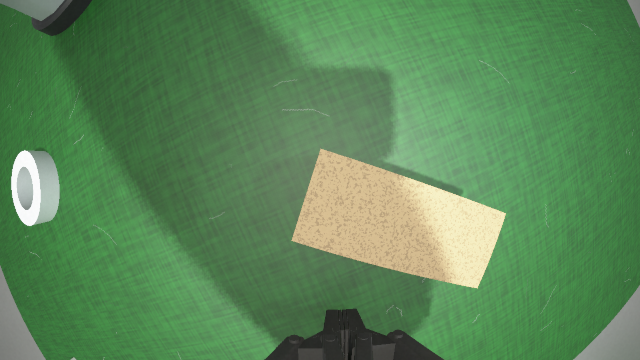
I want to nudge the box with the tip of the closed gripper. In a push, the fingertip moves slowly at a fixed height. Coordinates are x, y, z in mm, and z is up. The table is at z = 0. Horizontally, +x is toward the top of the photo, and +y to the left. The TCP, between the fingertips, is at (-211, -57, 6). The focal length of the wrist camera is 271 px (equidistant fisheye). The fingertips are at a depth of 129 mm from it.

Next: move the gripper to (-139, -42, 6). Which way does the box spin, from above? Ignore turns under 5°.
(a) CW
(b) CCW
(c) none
a

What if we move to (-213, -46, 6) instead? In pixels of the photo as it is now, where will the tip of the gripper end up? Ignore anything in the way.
(320, 330)
